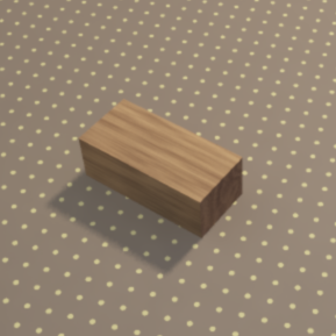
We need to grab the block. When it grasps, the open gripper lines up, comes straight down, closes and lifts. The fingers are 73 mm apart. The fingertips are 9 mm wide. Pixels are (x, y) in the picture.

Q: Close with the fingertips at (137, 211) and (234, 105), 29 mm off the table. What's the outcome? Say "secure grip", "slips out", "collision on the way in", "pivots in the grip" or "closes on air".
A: closes on air
